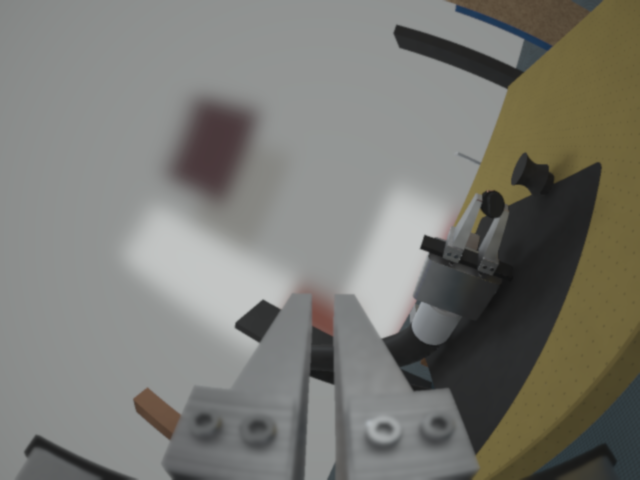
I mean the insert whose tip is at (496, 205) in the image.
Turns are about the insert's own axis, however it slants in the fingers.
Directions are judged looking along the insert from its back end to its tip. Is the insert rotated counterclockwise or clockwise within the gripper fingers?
clockwise
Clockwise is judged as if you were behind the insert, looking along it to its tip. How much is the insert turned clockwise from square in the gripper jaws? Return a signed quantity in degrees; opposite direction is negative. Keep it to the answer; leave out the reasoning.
20
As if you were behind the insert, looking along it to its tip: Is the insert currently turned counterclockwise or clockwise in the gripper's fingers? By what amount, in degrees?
20 deg clockwise
